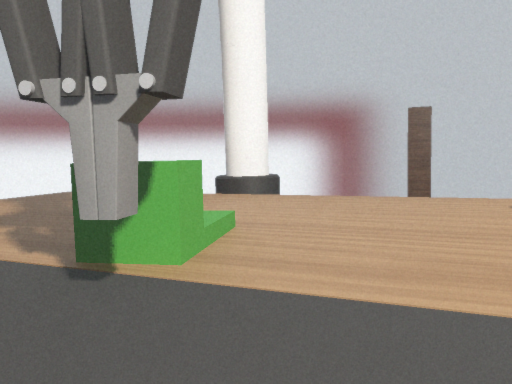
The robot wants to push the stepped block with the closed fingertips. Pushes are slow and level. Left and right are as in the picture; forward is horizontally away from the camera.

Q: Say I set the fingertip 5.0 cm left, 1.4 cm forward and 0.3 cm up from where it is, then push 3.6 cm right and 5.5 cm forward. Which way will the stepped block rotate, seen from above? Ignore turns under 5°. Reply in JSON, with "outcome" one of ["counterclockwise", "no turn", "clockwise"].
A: {"outcome": "no turn"}
